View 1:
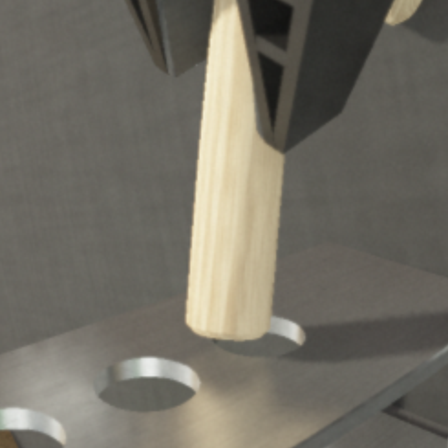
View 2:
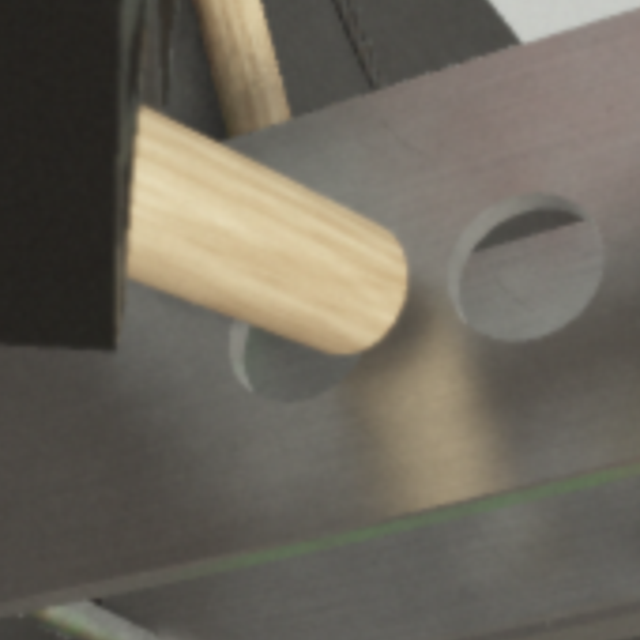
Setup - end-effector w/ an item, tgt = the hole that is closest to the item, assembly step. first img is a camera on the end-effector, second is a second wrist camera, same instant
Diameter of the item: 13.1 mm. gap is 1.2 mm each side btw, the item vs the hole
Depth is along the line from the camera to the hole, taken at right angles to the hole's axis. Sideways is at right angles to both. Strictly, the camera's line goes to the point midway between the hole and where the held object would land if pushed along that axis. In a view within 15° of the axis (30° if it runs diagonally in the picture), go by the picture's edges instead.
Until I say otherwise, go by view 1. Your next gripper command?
Tilt the item's back end 4° left and 14° towards the camera, pivoting on its leading end. Shift the item 5 mm right and 6 mm away from the camera. Then guide it straight in.
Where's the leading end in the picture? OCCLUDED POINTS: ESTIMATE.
(227, 332)
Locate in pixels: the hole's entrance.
(258, 335)
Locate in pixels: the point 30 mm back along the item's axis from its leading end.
(243, 139)
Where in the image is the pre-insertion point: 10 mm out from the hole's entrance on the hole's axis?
(259, 279)
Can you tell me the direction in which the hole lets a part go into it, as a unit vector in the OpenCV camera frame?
[-0.05, 0.98, 0.22]
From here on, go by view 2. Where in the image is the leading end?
(355, 290)
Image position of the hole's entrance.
(299, 329)
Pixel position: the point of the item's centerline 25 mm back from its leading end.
(187, 216)
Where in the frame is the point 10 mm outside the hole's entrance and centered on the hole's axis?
(255, 285)
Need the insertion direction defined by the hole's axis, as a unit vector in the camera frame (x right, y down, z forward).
[0.44, 0.40, 0.80]
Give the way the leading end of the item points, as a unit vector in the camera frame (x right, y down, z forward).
[0.62, 0.22, 0.75]
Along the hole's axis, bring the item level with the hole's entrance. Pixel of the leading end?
(368, 304)
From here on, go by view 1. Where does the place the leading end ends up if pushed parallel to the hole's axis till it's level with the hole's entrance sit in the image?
(227, 350)
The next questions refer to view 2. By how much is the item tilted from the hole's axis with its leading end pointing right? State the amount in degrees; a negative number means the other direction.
+14
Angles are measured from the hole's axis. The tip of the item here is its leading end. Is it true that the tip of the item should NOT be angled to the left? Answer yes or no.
no
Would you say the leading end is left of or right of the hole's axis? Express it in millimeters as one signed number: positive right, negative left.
+7
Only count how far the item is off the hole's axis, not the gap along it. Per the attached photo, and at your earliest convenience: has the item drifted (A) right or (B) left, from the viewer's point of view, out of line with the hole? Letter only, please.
A
